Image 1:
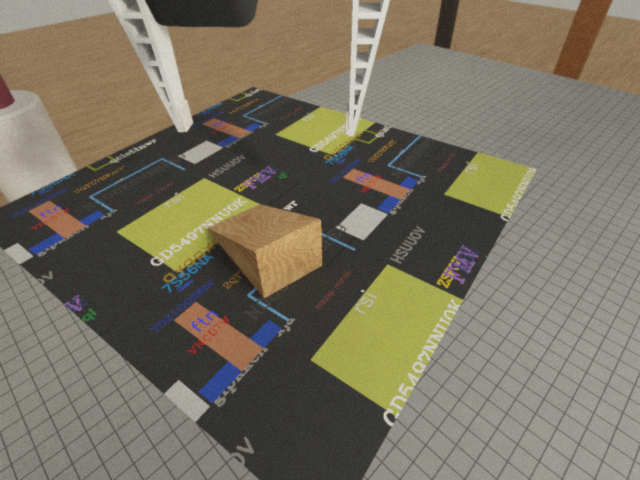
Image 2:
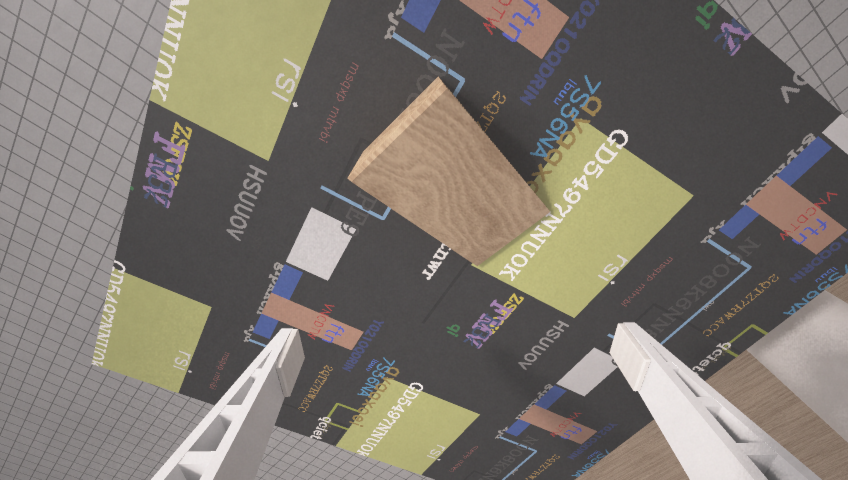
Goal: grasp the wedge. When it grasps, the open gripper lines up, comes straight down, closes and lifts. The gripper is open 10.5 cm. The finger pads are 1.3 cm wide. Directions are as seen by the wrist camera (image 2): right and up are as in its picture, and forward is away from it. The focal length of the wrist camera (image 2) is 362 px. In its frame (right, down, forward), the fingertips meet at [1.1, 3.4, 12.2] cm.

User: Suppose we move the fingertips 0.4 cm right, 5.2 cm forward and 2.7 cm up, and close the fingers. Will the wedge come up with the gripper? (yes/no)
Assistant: no

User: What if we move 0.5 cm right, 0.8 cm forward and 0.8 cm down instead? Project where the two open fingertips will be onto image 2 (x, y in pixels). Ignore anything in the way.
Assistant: [323, 358] and [615, 353]

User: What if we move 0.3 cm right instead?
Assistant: [311, 343] and [622, 337]
